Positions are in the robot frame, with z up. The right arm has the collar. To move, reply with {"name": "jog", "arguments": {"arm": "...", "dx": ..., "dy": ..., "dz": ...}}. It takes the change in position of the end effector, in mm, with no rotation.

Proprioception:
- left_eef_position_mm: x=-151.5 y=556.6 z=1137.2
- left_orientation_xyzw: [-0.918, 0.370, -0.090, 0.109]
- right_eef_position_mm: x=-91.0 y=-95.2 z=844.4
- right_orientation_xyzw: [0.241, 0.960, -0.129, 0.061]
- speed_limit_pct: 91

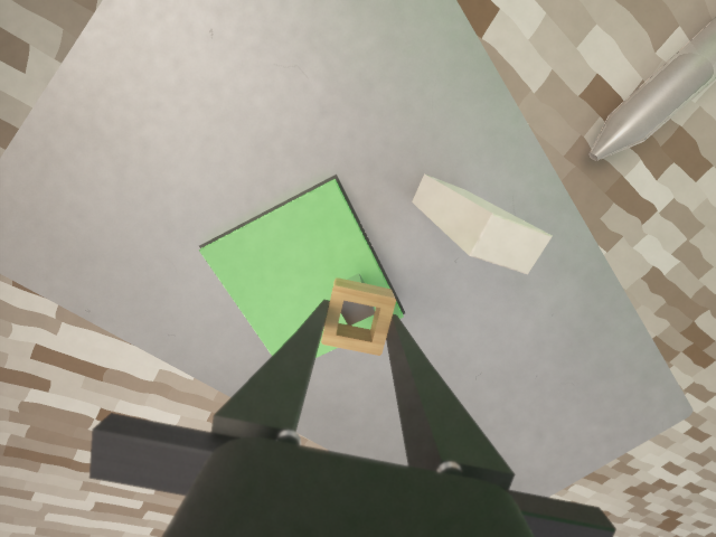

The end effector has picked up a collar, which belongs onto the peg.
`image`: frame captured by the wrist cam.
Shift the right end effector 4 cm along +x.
{"name": "jog", "arguments": {"arm": "right", "dx": 40.0, "dy": 0.0, "dz": 0.0}}
